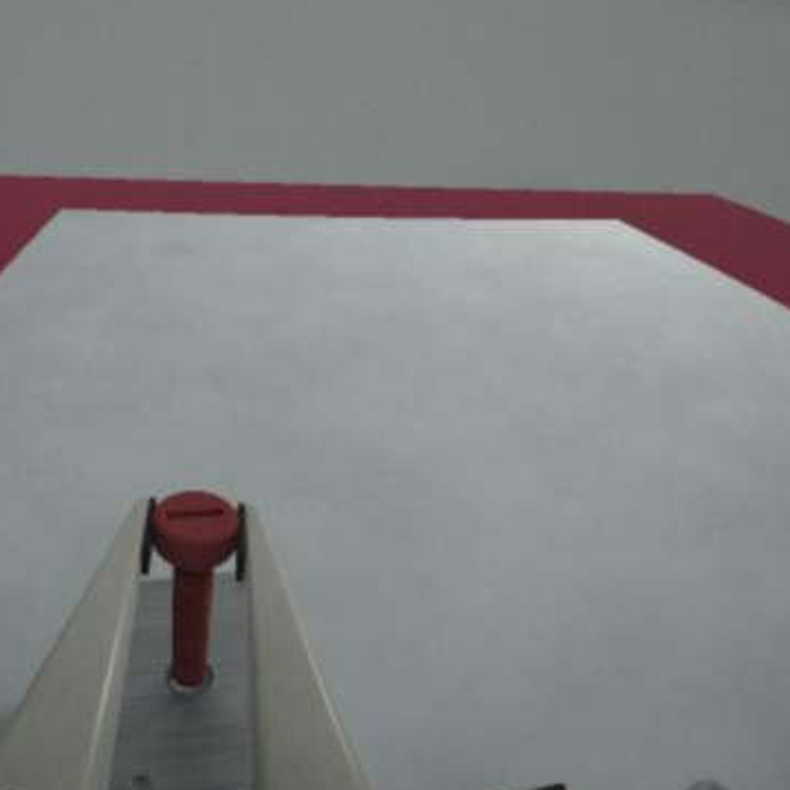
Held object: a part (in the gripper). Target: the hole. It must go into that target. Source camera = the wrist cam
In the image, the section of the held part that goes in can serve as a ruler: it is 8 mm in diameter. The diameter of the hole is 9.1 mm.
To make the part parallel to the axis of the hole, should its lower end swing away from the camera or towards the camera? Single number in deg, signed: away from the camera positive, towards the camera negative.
0

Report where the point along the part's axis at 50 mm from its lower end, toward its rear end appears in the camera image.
(195, 525)

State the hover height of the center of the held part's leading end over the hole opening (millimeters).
0.3 mm

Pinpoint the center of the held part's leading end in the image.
(188, 675)

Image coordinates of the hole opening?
(189, 675)

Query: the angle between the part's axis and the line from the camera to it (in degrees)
34°

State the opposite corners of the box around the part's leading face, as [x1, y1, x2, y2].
[171, 662, 205, 688]

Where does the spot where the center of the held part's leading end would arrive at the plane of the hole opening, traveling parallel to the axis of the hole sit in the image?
(188, 676)
